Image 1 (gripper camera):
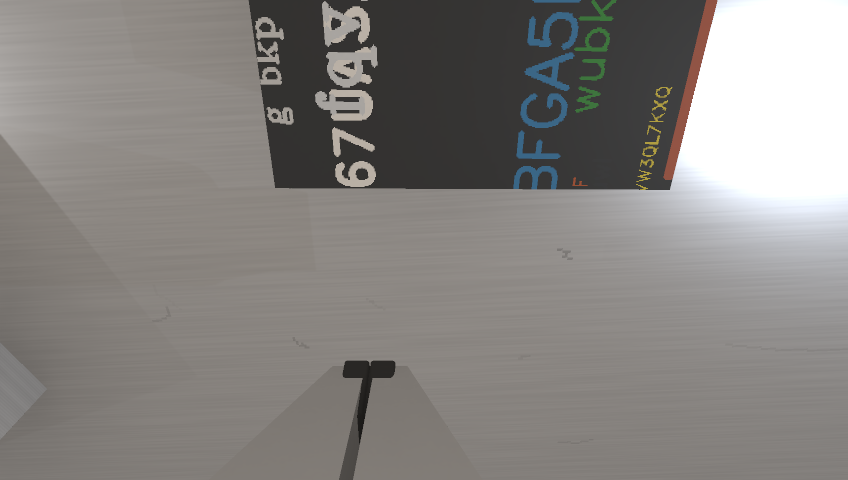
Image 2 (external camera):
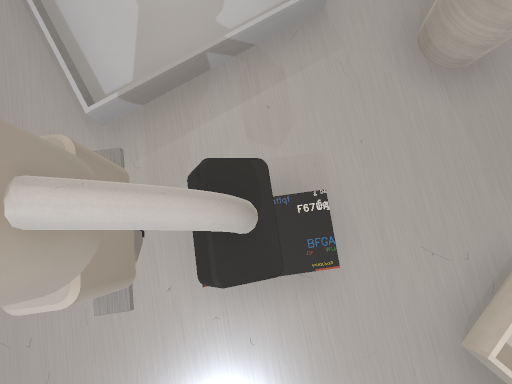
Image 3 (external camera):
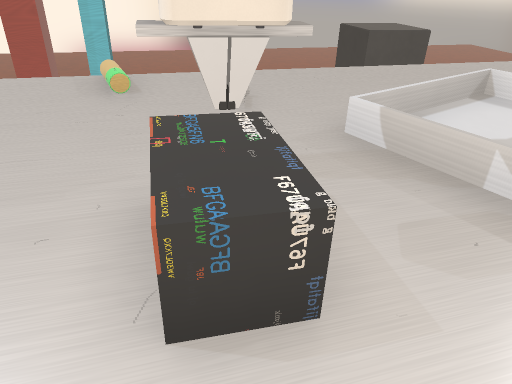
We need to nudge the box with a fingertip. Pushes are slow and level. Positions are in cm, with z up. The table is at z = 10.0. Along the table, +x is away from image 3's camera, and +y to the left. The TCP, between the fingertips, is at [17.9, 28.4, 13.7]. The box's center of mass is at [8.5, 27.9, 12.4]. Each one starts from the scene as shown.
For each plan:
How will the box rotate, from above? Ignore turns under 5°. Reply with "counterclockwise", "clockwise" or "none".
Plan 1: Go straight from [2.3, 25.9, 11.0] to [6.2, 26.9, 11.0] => none
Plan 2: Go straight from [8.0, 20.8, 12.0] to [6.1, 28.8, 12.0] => clockwise
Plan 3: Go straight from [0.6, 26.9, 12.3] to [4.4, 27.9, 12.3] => none
